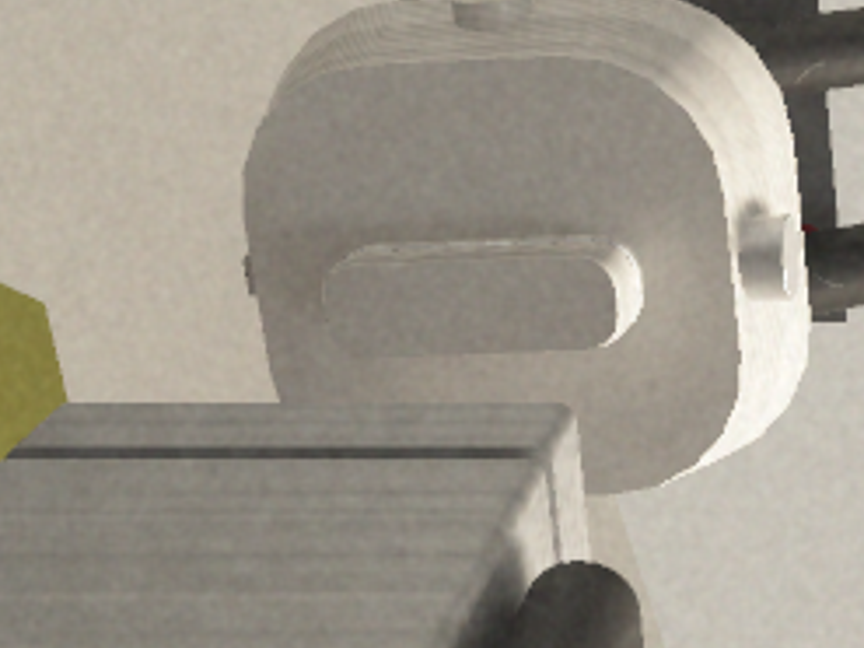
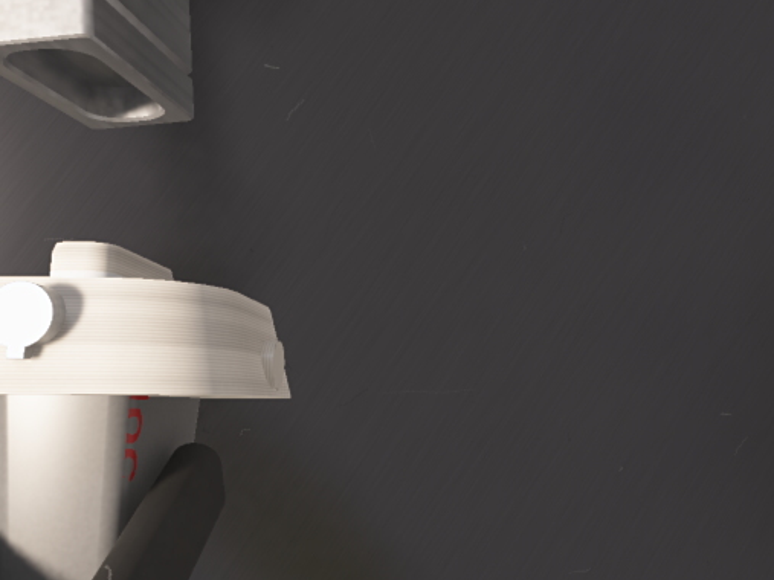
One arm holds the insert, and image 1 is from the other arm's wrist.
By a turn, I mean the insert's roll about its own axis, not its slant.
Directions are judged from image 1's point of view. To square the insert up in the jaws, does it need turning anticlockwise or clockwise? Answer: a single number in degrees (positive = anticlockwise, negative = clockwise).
0
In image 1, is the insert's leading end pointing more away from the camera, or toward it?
toward
